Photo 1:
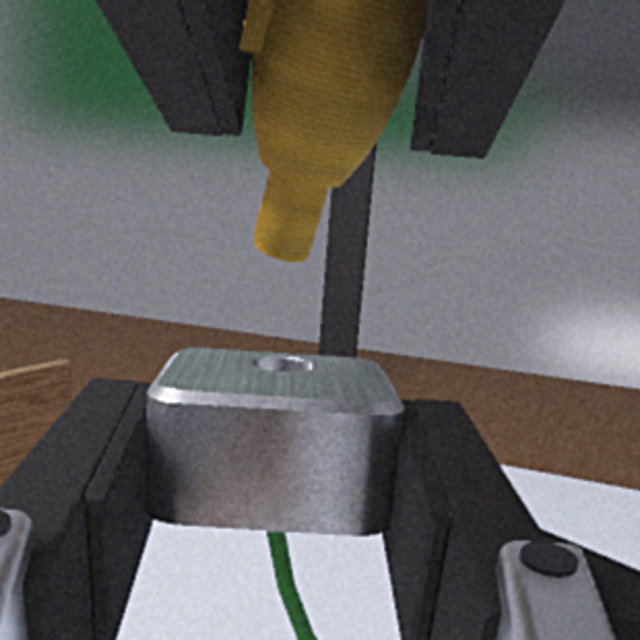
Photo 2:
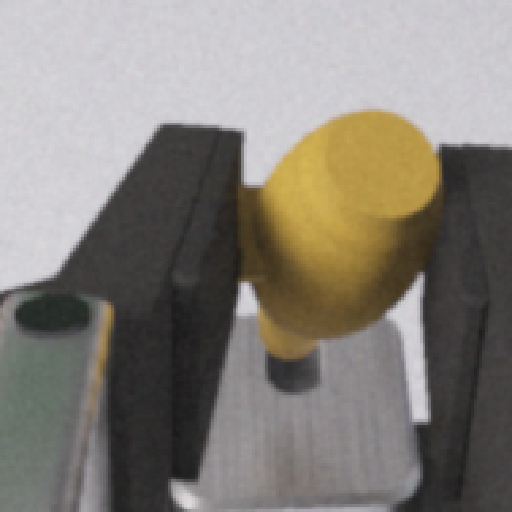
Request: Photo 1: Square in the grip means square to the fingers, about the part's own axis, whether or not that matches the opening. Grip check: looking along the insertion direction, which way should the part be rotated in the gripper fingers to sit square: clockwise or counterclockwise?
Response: Clockwise

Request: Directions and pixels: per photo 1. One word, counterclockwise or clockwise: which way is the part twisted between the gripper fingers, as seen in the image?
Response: counterclockwise

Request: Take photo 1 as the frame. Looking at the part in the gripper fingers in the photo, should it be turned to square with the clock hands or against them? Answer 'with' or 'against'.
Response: with

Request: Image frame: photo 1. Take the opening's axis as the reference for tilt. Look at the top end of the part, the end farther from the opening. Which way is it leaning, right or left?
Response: Right

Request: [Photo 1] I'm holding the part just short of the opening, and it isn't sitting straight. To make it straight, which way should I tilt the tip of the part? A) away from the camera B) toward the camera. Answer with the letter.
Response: B

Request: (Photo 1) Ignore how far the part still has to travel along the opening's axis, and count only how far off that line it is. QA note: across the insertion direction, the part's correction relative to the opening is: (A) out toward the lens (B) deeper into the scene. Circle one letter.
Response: B

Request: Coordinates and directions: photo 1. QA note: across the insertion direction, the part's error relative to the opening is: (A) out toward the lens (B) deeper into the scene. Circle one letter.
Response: A

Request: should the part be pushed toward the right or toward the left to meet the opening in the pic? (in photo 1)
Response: toward the right
